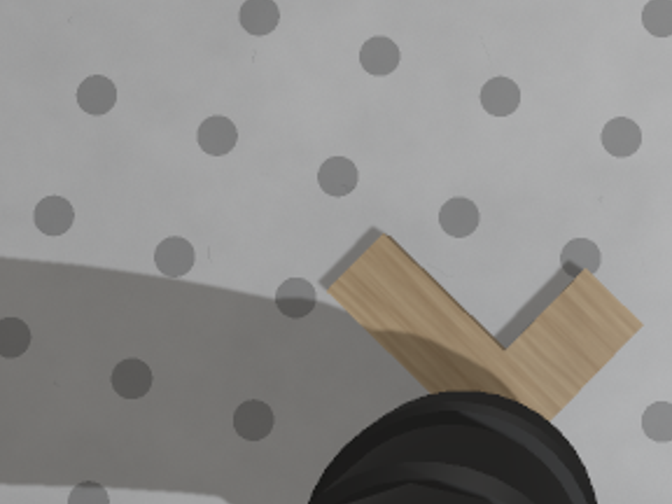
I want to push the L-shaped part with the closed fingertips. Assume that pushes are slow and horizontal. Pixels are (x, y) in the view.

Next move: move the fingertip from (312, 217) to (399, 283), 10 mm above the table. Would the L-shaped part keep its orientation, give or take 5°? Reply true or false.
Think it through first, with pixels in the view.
In the view, it goes mostly right.
The center of mass is at (486, 344).
The push's line passes through the center of mass.
Pushing right, through the center of mass, slides it with almost no turn.
Answer: true
